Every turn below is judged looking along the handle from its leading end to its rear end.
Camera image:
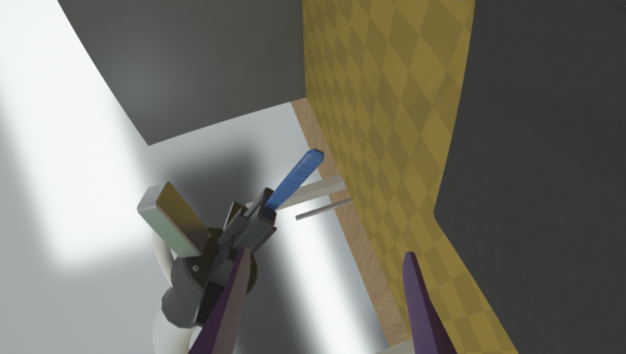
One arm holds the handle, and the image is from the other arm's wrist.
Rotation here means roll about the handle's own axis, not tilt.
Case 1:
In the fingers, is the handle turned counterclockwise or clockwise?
counterclockwise

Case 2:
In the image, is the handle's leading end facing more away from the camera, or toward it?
toward
